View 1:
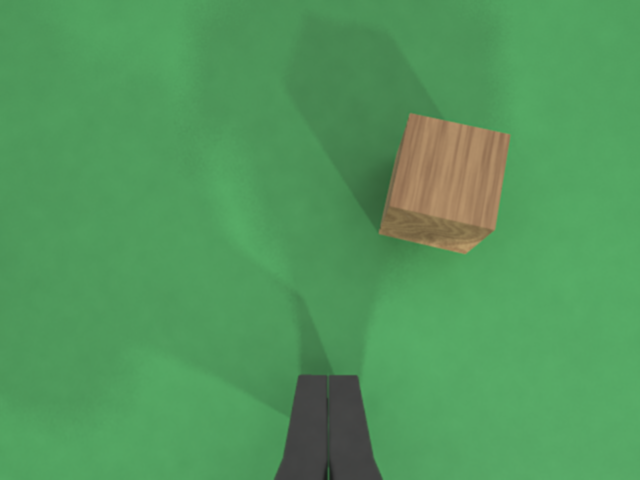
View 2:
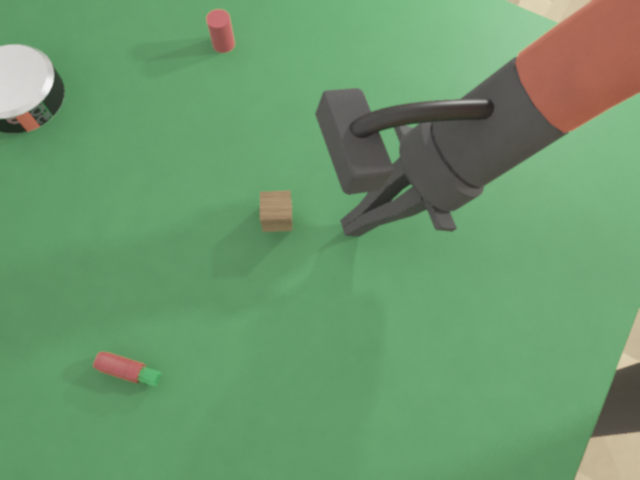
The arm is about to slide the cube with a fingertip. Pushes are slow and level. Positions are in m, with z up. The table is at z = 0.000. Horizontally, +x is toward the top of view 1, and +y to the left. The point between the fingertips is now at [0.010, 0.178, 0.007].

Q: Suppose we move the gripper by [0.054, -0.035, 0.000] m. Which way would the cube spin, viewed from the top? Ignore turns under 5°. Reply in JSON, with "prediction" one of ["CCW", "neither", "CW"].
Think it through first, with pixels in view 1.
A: The push goes from [328, 402] to [444, 212].
In view 1, it goes mostly up.
The center of mass is at [439, 188]. Projected to the push's height, it's at [434, 195].
The push's line passes right of the center of mass.
Pushing up, right of the center of mass, turns it counterclockwise.
Answer: {"prediction": "CCW"}
